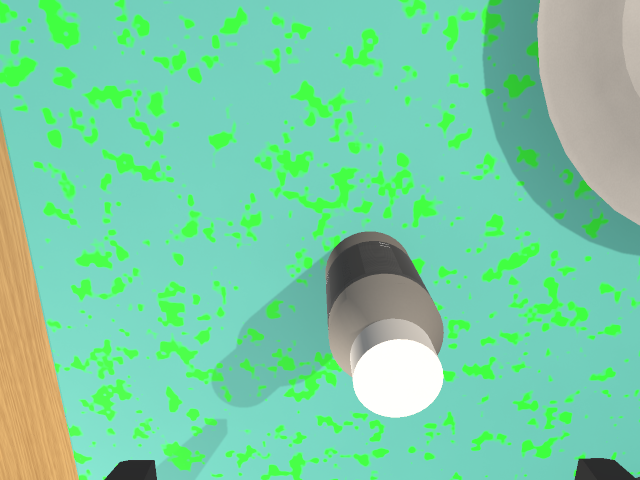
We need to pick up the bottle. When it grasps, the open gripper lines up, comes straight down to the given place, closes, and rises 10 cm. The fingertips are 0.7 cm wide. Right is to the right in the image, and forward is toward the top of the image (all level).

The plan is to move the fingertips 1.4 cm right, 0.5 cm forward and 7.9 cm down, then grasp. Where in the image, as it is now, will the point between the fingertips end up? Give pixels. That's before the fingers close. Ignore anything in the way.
(384, 285)

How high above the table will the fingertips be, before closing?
6.4 cm

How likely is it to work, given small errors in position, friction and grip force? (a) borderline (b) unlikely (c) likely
b

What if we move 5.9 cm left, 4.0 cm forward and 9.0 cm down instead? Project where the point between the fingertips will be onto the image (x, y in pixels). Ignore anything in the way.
(174, 179)

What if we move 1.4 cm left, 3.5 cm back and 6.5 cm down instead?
(305, 410)

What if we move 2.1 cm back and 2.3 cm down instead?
(355, 469)

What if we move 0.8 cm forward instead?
(368, 438)
